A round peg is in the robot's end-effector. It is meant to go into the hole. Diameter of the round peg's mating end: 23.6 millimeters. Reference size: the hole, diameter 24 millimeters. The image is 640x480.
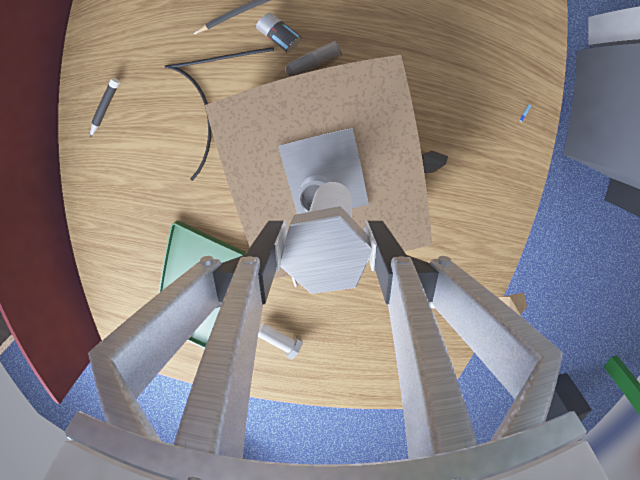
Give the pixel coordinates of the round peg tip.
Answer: (332, 199)

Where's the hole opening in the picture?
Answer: (316, 199)

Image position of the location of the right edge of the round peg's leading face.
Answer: (351, 200)

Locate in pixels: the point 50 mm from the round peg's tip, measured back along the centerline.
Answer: (327, 236)

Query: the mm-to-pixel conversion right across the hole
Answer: 1.2

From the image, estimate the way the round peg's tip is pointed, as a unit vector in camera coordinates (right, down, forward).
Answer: [0.07, -0.45, 0.89]

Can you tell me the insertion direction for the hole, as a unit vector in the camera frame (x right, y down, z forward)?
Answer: [0.01, -0.38, 0.93]

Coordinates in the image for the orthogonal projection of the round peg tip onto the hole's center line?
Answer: (313, 219)

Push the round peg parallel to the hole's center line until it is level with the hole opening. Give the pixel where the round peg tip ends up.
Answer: (332, 183)

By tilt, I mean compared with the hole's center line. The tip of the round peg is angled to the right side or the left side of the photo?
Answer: It is angled to the right side.

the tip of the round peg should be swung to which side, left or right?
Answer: left

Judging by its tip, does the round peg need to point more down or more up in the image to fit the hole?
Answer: down

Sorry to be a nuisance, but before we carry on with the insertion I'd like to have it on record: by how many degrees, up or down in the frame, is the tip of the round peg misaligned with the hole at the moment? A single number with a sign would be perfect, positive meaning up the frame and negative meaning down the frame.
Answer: +4°

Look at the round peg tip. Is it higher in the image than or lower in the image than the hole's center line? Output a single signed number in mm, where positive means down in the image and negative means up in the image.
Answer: -14

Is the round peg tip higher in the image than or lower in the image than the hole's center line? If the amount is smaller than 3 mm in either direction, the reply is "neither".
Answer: Higher
